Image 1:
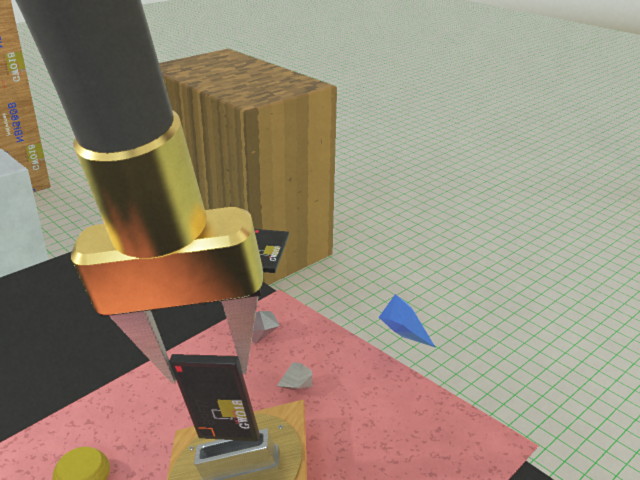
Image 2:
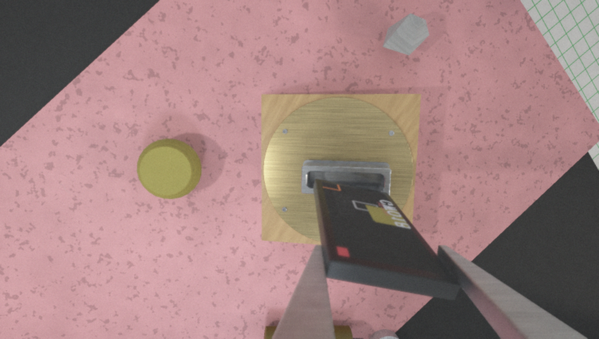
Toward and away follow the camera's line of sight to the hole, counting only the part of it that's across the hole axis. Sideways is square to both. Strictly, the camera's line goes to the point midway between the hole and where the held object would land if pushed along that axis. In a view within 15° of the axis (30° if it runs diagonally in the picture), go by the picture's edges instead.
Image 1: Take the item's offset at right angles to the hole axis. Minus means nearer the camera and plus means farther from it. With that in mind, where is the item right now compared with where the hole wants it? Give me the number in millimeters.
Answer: -5.3 mm

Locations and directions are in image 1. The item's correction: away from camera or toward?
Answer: Away from the camera.

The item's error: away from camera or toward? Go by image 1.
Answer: Toward the camera.

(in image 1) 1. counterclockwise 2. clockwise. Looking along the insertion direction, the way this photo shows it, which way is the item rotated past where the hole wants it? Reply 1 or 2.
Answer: 2

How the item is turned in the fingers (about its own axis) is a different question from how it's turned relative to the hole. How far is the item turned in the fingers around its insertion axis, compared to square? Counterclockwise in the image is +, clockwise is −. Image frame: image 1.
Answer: -12°

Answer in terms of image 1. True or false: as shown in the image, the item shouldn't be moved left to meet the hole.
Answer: False

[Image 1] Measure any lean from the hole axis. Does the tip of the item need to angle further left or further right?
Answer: Further right

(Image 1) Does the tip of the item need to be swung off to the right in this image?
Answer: Yes.

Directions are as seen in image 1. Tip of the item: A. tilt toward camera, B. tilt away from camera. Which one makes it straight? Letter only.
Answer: A

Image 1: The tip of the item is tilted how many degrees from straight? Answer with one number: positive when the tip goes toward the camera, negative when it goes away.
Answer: -11°
